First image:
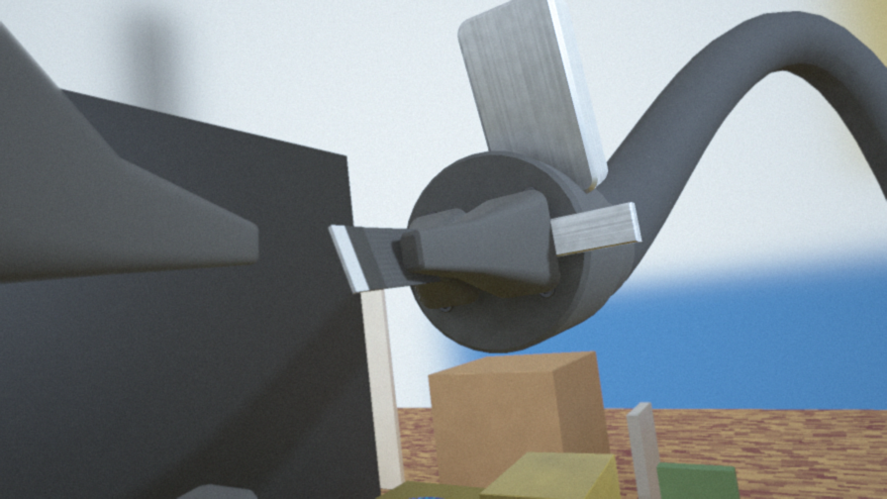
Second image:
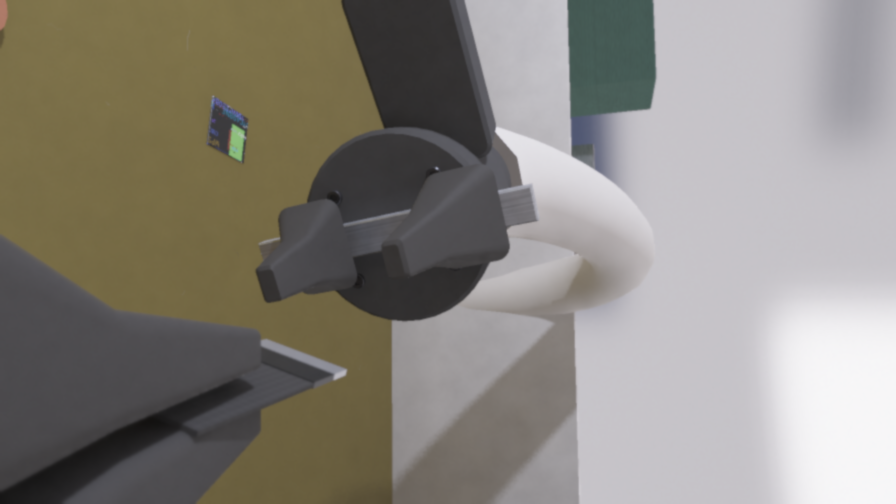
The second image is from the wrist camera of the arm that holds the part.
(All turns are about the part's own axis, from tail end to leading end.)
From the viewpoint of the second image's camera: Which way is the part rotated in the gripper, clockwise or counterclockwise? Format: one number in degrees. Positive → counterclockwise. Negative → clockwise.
-16

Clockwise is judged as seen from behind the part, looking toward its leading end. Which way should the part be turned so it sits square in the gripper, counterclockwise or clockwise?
counterclockwise

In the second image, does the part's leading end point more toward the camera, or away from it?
away
